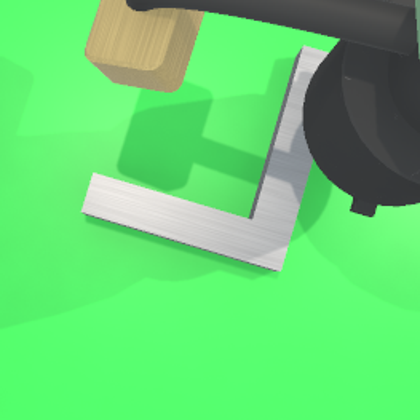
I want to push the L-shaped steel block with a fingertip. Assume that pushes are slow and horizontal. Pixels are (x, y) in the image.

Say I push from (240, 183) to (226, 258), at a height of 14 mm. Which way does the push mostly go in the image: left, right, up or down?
down

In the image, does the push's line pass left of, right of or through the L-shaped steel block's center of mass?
Through it

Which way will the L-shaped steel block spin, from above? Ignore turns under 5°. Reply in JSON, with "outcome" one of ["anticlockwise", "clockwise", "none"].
{"outcome": "none"}
